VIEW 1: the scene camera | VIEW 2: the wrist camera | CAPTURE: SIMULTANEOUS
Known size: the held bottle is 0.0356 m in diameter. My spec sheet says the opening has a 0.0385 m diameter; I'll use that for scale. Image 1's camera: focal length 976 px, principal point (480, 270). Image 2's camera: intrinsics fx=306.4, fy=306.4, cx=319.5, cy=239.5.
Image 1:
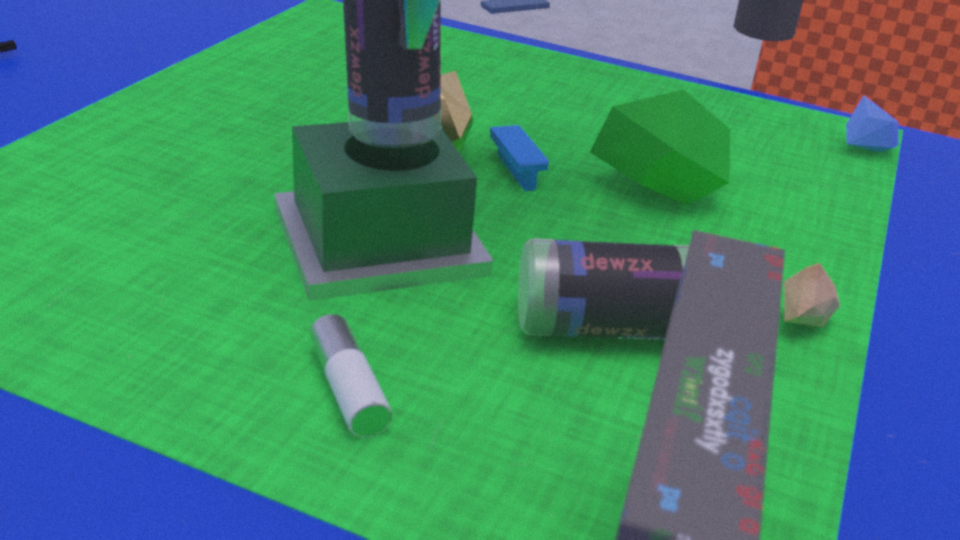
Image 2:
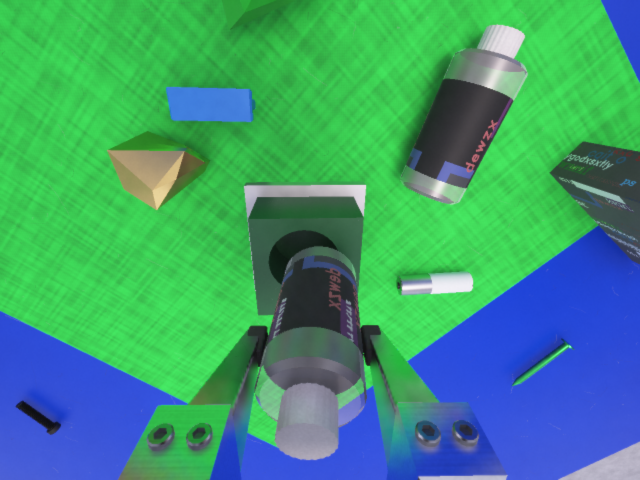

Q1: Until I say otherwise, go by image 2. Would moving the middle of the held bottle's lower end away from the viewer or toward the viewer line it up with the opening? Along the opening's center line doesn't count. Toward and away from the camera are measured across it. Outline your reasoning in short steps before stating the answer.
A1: Image 2: leading end at (320, 275), opening at (304, 262)
Image 1: leading end at (395, 132), opening at (392, 148)
Let g be the gap along the axis, d the offset away from image 2's camera, and s the offset to the right in image 2
s ≈ 8.0 mm
In image 2 it looks 6.4 mm out along the axis: 0.5 g + 0.86 d - 0.04 s = 6.4
In image 1 it looks 6.1 mm out along the axis: 0.9 g - 0.14 d - 0.42 s = 6.1
Solving: g = 10.8 mm, d = 1.6 mm
Answer: Toward
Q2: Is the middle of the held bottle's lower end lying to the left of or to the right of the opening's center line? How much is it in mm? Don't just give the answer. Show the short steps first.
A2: Leading end at (320, 275), opening at (304, 262)
Gap along the axis ≈ 10.8 mm
Pushed straight in, it lands at (319, 264)
Its miss has a component of 14.7 px to the right
Scale that way ≈ 1.85 px/mm
Offset = 14.7 / 1.85 = 7.9 mm
Answer: 7.9 mm right
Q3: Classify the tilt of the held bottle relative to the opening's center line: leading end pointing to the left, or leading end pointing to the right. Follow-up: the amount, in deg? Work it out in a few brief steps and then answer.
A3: Leading end at (320, 275)
50 mm back along its center line: (313, 352)
If it were straight, that would be at (327, 349)
The difference has a component of 13.8 px to the left
At about 2.74 px/mm, that's 13.8 / 2.74 = 5.0 mm
Its rear end leans asin(5.0 / 50) = 6° that way, so its leading end points to the right
Answer: 6 degrees right
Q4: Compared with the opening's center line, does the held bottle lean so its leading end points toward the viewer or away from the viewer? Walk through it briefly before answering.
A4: If it were straight, the held bottle would be seen about 33° from end-on
It's seen about 34° from end-on
Its rear end leans 34 - 33 = 1° away from the viewer, so its leading end points toward the viewer
Answer: Toward
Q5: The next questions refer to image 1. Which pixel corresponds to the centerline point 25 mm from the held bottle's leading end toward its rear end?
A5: (393, 70)
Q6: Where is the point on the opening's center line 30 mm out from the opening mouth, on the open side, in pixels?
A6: (394, 78)
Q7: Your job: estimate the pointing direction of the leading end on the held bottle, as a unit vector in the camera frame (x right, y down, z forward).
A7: [-0.01, 0.88, 0.48]
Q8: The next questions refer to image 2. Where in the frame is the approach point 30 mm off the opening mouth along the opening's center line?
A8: (304, 296)
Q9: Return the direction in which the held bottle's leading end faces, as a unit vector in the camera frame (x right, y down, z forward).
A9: [0.05, -0.47, 0.88]
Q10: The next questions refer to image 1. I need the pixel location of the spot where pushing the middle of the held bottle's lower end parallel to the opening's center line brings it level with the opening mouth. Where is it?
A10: (394, 157)
